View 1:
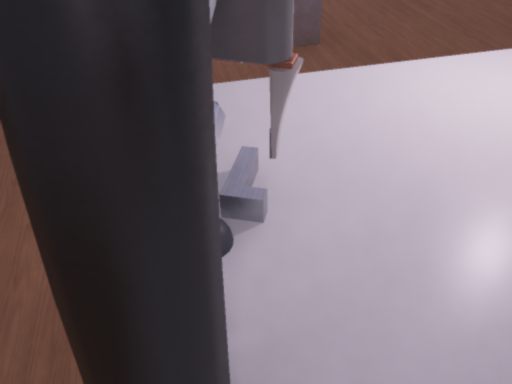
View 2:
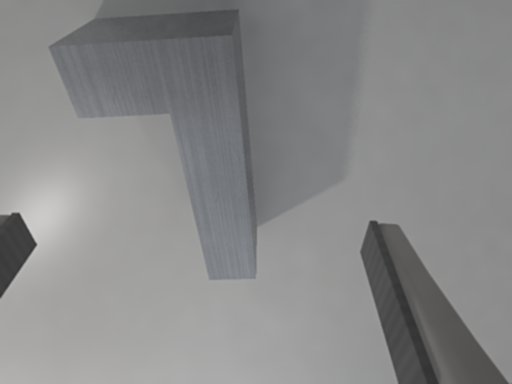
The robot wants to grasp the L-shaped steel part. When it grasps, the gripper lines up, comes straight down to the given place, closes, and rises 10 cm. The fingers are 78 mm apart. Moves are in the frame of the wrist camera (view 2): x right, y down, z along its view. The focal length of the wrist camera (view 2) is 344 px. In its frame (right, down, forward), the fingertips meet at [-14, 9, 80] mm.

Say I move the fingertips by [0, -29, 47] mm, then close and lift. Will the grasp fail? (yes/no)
no

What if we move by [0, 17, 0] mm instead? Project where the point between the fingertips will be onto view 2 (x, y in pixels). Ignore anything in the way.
[196, 306]

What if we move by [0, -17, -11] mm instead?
[187, 153]
